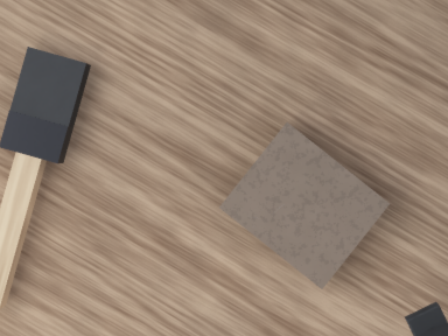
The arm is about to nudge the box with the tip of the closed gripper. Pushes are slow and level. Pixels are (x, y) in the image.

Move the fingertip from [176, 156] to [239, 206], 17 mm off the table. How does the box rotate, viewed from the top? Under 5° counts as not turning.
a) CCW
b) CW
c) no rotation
a
